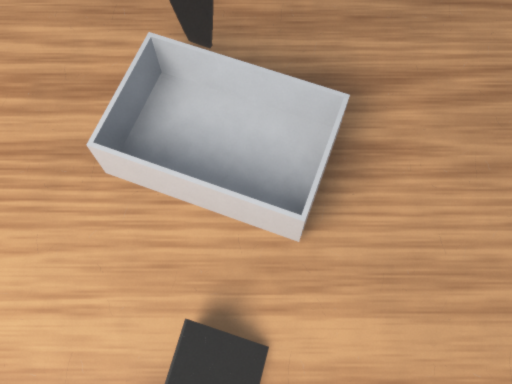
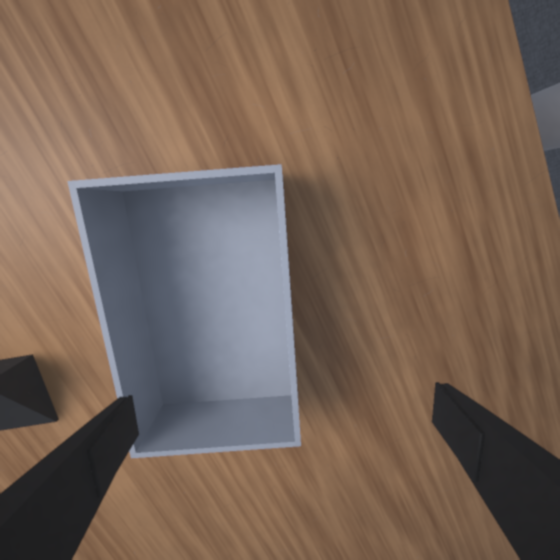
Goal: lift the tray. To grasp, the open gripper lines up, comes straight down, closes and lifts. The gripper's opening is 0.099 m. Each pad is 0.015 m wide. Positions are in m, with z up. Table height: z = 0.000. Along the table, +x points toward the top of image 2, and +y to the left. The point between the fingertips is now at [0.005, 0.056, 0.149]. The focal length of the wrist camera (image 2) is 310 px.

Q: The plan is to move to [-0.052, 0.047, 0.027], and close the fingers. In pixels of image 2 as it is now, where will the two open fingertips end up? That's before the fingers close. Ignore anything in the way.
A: [227, 373] and [357, 368]

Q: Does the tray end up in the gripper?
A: Yes

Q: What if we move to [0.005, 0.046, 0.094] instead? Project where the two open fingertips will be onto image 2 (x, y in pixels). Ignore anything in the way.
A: [204, 342] and [399, 333]
